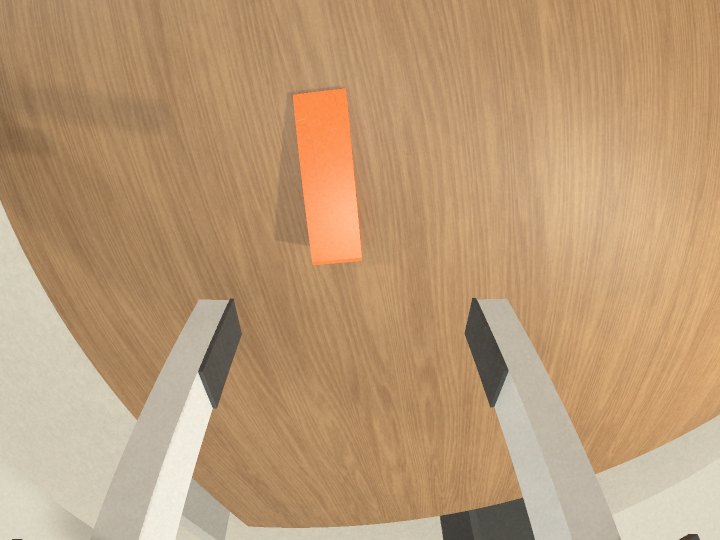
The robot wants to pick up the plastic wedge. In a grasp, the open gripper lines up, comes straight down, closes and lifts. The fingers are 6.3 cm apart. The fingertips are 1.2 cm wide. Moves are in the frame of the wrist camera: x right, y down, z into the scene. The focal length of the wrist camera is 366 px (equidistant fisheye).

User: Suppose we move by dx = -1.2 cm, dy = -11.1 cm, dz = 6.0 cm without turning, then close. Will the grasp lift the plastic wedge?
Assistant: No.

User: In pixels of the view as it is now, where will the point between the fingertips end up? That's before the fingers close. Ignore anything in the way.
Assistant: (330, 66)

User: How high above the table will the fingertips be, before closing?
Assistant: 0.7 cm

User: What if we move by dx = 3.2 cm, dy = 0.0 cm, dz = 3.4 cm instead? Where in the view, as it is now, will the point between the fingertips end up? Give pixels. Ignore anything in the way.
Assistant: (444, 304)

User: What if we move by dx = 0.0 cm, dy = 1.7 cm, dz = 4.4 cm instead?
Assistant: (355, 346)
